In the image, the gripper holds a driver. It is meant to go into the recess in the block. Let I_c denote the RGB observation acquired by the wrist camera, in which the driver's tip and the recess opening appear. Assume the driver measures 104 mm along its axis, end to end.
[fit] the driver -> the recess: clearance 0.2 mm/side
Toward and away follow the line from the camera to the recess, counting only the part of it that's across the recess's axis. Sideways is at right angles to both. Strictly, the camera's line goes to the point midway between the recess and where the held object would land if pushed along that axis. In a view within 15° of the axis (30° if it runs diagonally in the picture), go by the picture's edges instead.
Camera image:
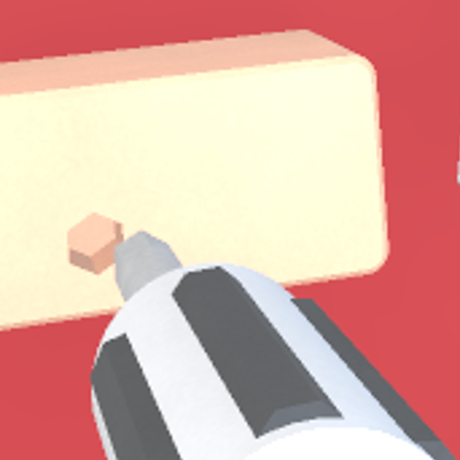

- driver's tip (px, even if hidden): (140, 260)
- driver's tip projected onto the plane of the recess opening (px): (128, 238)
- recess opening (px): (95, 243)

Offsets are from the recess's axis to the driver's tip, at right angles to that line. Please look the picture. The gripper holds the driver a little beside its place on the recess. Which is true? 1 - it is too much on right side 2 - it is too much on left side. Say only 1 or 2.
1

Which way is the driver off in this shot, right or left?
It's off to the right.

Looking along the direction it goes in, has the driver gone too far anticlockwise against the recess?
No

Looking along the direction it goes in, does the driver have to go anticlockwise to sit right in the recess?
Yes

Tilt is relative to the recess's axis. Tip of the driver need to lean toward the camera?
Yes
